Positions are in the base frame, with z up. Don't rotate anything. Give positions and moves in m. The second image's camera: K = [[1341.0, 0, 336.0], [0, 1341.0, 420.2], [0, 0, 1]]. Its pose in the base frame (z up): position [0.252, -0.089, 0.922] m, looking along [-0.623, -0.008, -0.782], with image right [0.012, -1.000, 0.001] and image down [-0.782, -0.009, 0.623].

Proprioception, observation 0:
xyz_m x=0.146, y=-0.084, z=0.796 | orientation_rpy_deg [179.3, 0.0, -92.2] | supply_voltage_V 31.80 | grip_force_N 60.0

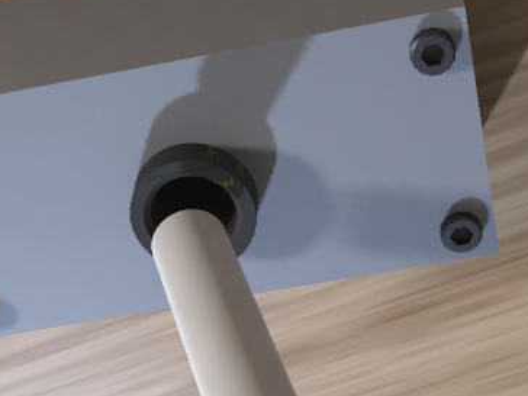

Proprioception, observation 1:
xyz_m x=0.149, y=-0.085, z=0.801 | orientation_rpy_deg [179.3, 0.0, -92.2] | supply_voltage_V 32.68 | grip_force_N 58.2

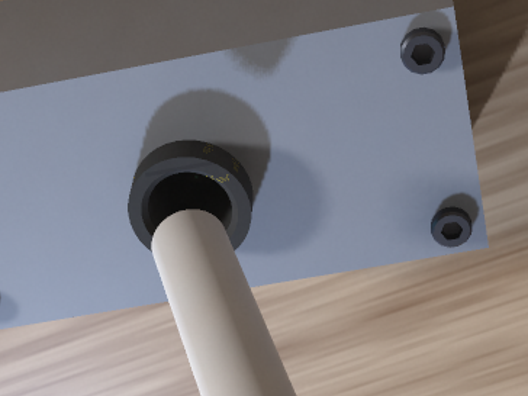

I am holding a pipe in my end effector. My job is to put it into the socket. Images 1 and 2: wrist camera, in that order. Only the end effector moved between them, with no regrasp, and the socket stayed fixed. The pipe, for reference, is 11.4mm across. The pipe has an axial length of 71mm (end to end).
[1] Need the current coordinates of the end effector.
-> x=0.149, y=-0.085, z=0.801

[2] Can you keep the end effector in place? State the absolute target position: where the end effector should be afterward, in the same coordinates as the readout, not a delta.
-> x=0.149, y=-0.085, z=0.801
